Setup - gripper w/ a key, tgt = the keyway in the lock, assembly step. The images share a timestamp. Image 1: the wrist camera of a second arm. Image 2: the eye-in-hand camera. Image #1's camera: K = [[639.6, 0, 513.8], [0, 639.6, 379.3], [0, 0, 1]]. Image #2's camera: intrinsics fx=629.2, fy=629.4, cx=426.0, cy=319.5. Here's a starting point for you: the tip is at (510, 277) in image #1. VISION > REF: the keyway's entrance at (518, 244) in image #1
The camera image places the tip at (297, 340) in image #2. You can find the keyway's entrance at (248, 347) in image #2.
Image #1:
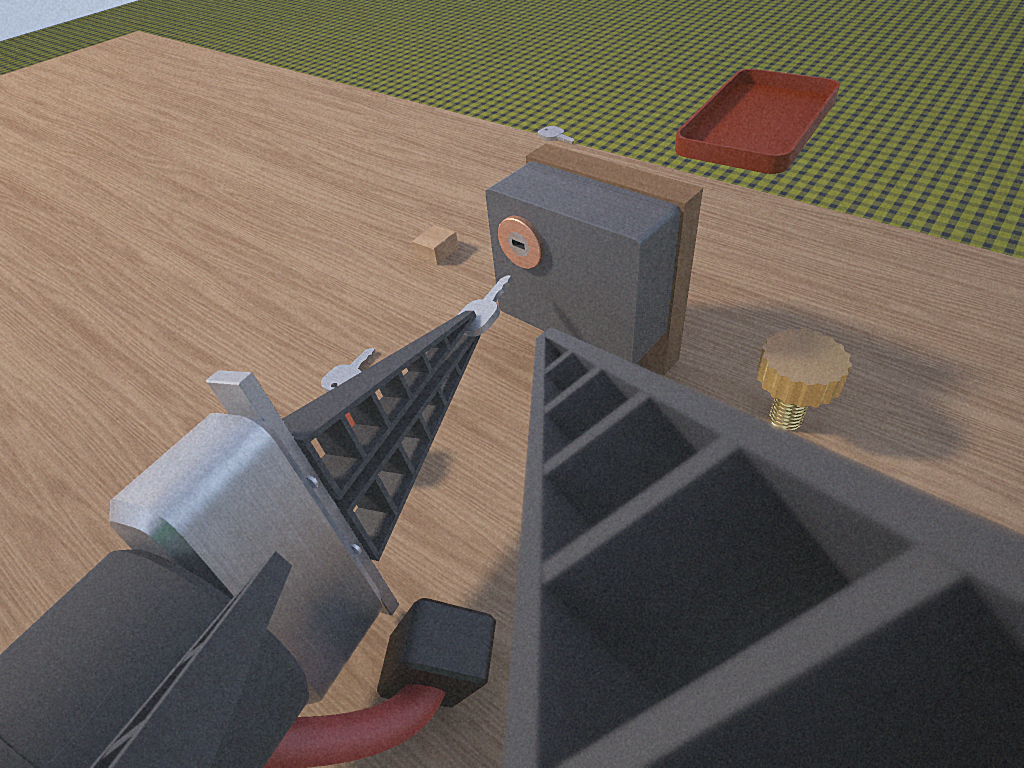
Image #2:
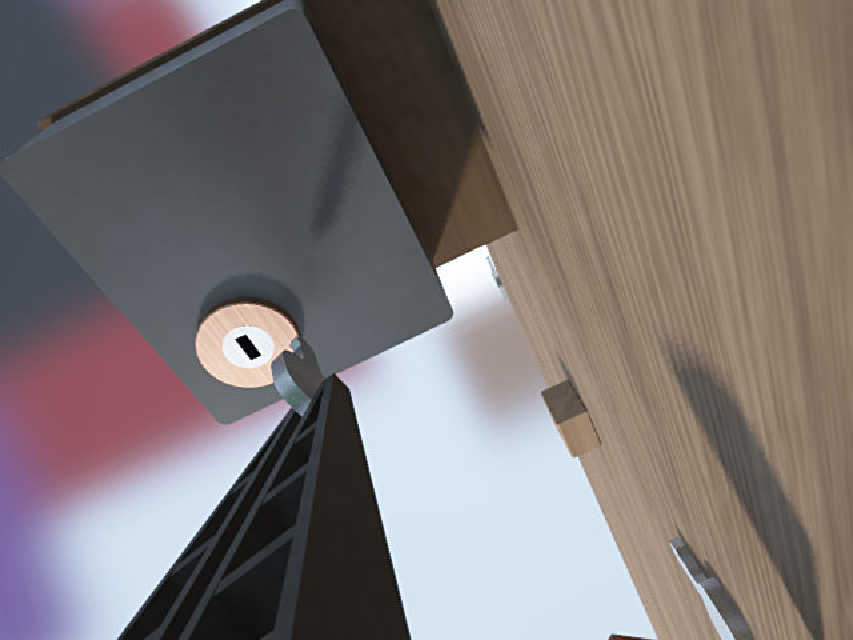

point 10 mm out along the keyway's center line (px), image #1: (505, 254)
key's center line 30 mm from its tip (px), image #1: (475, 319)
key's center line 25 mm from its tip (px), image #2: (311, 386)
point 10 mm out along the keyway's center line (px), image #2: (245, 369)
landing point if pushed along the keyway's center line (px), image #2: (297, 323)
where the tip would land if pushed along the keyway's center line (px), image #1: (520, 269)
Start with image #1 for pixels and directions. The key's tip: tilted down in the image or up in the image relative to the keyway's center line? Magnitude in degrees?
up, 10°
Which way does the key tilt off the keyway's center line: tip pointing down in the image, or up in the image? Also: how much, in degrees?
up, 10°
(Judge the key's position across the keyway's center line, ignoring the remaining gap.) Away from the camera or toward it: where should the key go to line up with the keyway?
Toward it
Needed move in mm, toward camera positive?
10.5 mm
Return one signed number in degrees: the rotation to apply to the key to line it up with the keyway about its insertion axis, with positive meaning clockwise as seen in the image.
16
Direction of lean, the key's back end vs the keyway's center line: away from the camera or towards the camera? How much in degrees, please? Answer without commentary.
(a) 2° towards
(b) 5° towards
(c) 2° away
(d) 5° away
d
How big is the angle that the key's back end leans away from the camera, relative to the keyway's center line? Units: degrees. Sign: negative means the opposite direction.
5
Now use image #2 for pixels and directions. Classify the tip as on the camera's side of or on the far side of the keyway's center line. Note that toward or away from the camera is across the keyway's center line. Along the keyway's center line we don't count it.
camera's side
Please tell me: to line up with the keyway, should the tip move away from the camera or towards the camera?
away
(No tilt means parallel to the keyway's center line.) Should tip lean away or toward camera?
toward
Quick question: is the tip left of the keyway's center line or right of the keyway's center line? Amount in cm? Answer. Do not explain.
right, 1.21 cm
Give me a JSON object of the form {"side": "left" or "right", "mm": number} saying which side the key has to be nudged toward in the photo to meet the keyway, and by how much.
{"side": "left", "mm": 12.1}
